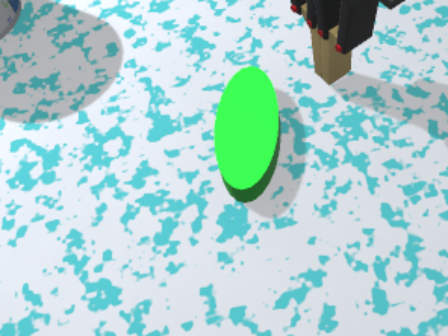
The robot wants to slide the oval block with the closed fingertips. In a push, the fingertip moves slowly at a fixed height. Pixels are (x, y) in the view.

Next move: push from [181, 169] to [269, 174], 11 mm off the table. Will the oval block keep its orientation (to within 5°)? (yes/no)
no
